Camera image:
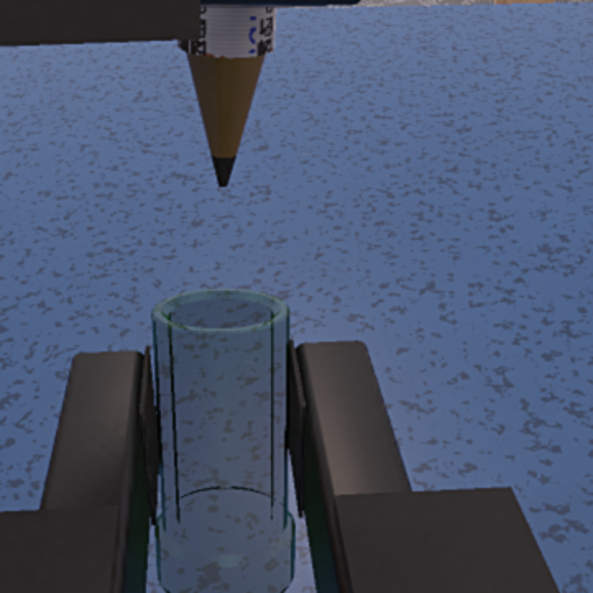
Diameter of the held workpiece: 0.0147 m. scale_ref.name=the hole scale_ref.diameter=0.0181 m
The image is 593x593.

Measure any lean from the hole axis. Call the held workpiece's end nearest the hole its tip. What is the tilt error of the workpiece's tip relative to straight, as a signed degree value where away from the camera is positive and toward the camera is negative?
+11°
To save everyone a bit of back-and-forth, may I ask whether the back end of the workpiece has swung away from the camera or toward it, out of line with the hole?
Toward
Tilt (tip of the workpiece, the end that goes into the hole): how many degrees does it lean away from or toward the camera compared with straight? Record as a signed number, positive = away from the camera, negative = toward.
11°
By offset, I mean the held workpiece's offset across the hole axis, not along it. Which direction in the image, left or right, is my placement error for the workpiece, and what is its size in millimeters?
Right, 0.8 mm
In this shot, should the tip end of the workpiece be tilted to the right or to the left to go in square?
It should be tilted to the right.
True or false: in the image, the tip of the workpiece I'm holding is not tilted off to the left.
False
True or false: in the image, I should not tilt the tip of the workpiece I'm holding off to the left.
True
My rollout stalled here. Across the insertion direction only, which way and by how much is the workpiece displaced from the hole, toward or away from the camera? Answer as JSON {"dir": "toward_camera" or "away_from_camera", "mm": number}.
{"dir": "away_from_camera", "mm": 2.5}
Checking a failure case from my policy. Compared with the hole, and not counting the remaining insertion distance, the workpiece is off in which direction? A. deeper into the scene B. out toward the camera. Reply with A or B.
A
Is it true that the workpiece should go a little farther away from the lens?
No
